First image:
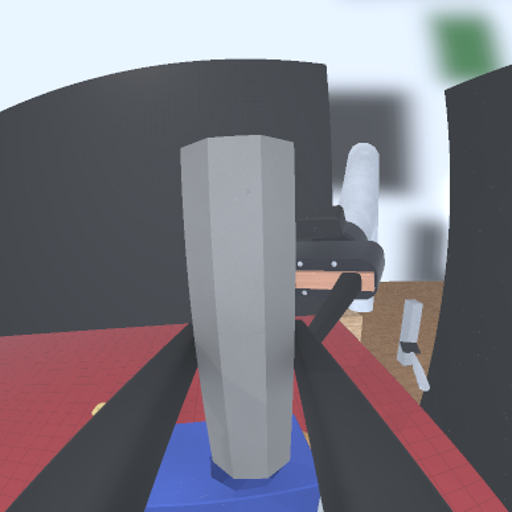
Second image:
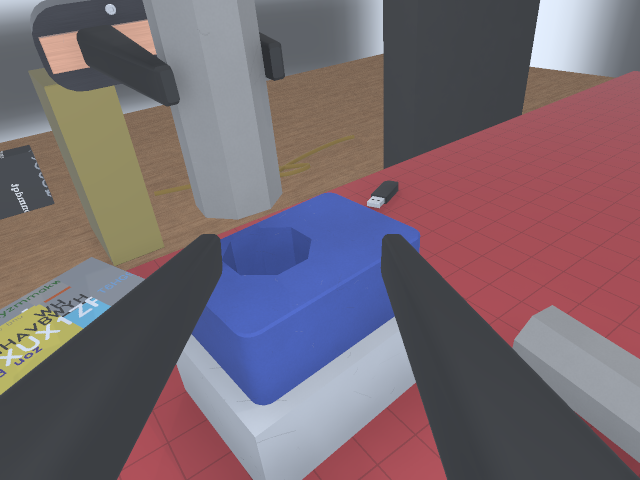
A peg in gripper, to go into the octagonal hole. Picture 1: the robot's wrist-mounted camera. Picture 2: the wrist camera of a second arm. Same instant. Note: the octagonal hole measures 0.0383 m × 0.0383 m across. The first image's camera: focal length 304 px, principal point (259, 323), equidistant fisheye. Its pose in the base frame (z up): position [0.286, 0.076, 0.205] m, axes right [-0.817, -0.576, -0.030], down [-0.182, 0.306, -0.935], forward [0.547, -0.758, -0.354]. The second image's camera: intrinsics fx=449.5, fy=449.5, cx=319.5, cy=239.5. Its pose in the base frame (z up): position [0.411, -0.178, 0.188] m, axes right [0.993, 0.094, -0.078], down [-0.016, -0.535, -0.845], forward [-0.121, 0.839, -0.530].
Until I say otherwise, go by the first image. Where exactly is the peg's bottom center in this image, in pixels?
(251, 450)
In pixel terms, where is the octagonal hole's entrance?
(245, 462)
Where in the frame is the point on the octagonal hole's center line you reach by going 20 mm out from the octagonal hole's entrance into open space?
(243, 436)
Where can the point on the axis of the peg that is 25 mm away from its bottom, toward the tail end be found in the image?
(249, 409)
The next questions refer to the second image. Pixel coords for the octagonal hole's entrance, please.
(267, 249)
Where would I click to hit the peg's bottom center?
(239, 199)
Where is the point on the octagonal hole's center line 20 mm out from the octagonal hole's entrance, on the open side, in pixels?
(260, 210)
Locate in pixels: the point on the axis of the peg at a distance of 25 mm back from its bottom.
(228, 144)
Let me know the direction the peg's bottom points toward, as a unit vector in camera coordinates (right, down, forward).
[0.09, 0.85, 0.52]
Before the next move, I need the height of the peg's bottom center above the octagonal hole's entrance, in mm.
22 mm
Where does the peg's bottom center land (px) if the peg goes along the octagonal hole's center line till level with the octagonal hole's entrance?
(247, 240)
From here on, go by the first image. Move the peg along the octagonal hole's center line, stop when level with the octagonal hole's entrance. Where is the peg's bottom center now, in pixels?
(253, 479)
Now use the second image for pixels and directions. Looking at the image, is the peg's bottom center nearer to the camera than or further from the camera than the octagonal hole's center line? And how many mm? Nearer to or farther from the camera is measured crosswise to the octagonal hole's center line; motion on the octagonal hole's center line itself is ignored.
further, 10 mm
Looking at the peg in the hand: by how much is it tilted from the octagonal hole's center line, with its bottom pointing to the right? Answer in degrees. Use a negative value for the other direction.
0.5
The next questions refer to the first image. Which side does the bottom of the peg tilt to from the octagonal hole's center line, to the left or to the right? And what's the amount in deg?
left, 0.1°
